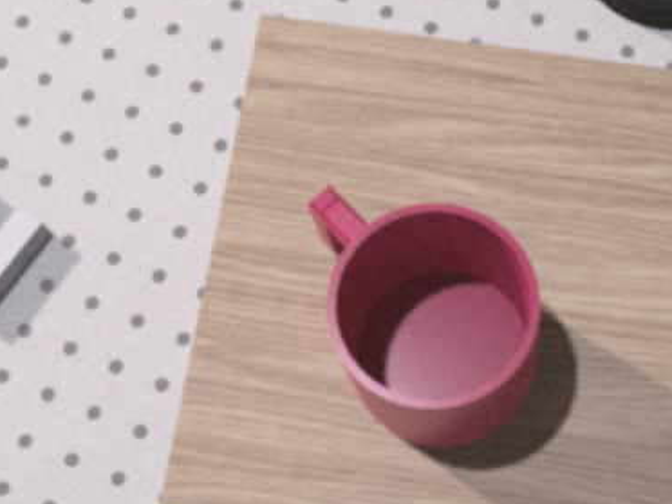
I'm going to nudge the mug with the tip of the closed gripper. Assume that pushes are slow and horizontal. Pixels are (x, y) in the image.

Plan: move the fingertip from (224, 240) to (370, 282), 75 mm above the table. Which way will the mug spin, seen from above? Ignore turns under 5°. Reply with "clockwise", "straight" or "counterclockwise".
straight
